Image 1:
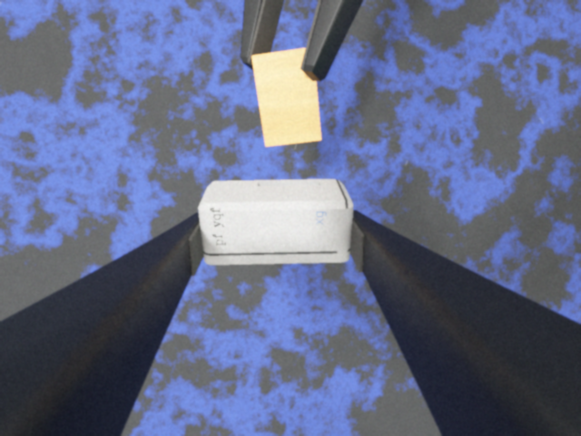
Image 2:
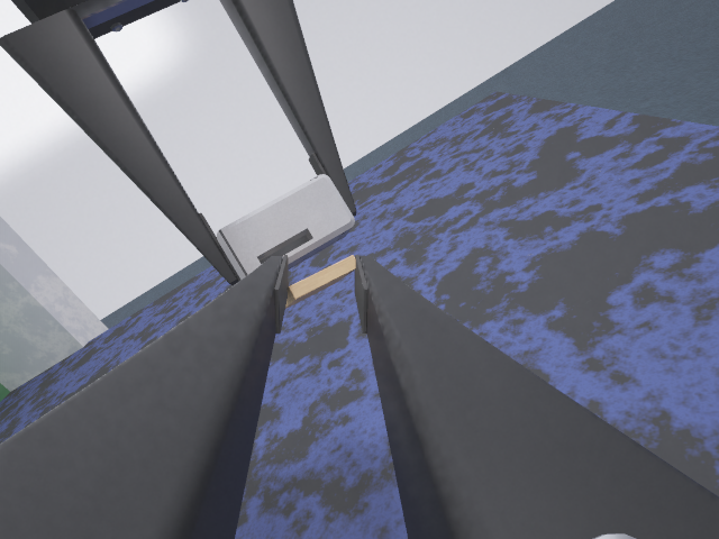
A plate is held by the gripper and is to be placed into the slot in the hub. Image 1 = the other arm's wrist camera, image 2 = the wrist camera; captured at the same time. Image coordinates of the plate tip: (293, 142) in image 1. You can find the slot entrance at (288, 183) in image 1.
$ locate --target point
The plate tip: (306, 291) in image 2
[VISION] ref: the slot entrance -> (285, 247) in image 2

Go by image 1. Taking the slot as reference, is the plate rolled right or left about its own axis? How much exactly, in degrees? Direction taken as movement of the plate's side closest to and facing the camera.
4 degrees left
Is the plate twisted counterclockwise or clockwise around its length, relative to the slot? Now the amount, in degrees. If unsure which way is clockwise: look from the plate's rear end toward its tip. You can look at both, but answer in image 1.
4 degrees clockwise
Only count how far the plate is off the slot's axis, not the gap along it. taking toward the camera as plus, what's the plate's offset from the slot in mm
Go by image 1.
-20.4 mm
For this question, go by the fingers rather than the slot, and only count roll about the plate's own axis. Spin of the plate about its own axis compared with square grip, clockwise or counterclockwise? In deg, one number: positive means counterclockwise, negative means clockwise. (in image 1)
28
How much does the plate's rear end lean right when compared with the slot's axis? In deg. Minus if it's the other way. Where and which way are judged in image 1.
-7
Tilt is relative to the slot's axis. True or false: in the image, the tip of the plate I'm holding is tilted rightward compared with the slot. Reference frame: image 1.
True
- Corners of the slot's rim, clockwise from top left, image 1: (257, 181), (318, 180), (320, 185), (257, 186)
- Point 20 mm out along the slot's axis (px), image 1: (288, 131)
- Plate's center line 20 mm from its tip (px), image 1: (287, 92)
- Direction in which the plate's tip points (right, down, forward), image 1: [0.13, 0.90, 0.42]
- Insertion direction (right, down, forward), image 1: [0.01, 0.91, 0.42]
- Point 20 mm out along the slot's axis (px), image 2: (286, 238)
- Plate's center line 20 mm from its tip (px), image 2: (316, 283)
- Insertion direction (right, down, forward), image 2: [-0.14, 0.12, 0.98]
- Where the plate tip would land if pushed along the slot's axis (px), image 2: (305, 293)
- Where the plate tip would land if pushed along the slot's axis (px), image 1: (293, 167)
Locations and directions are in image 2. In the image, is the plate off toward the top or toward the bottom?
Bottom
